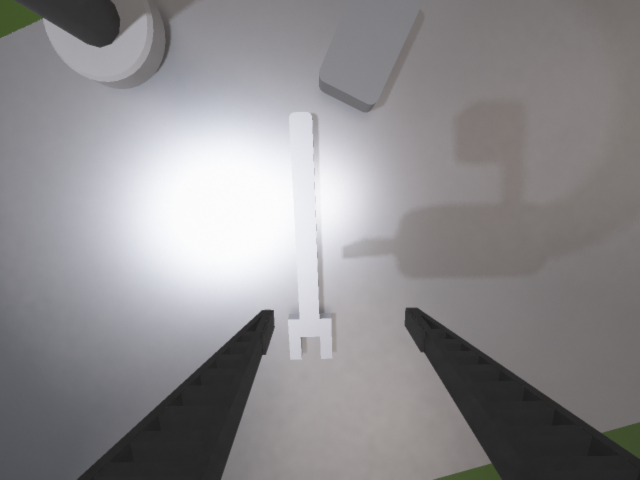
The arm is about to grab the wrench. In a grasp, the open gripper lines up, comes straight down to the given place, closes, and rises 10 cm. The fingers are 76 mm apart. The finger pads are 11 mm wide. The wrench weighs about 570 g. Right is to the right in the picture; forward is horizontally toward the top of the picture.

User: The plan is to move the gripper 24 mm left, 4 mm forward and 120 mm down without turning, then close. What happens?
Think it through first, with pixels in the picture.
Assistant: Open fingertips: (271, 256) and (344, 255)
Their height above the table: 3 mm
Way in: clear.
The fingers overlap it by 9 mm from their tips.
Width at the pads: 20 mm
Once gripped, the pads press on it head-on.
Weight: about 570 g
Center of mass: (307, 257), 1 mm horizontally from the middle of where it's gripped
The pads can hold that.
Answer: It's held firmly, and lifts cleanly.
